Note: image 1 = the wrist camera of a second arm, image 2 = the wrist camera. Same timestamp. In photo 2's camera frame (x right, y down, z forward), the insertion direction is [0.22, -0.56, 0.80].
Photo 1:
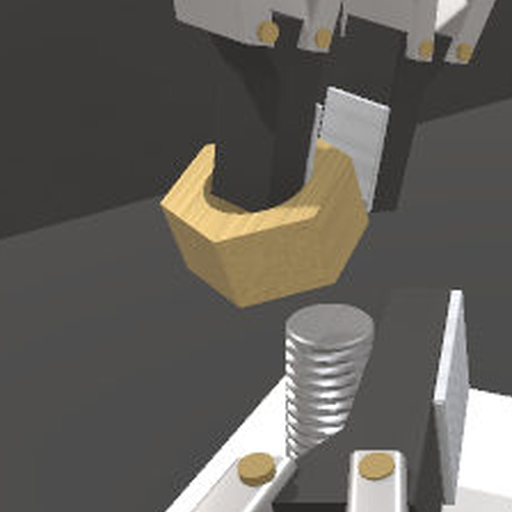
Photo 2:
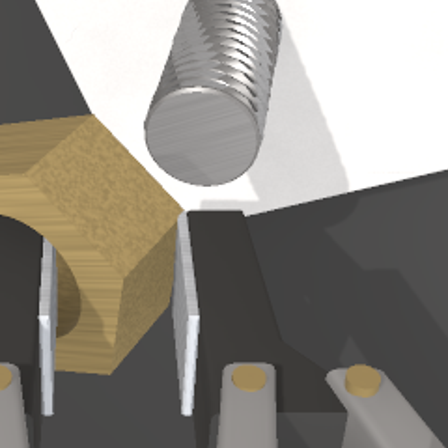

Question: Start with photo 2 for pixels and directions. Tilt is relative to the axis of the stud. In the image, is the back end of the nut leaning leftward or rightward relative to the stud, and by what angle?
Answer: Leftward, 19°
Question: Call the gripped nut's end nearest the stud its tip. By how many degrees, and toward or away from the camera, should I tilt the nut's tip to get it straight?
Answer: 6 degrees, away from the camera.
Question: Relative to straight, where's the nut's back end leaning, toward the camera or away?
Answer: It's leaning away from the camera.
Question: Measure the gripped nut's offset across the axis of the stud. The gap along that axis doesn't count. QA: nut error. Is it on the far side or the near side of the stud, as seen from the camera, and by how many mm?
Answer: Far side, 4.4 mm
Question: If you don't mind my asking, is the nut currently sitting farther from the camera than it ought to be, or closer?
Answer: farther
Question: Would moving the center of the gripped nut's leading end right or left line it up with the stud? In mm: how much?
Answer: Right, 16.4 mm
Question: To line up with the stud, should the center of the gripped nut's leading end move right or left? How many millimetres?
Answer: Right, 16.4 mm
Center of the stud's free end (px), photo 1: (330, 323)
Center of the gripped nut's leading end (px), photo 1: (280, 245)
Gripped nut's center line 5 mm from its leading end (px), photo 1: (274, 230)
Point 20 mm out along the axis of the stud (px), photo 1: (331, 255)
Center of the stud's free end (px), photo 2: (200, 139)
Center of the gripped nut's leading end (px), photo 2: (84, 214)
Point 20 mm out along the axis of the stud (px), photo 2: (185, 197)
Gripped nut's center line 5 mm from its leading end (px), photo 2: (69, 228)
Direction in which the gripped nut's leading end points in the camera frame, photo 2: [0.53, -0.50, 0.68]
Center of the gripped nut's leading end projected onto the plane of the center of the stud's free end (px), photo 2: (116, 131)
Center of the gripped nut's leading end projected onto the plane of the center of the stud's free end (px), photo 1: (281, 345)
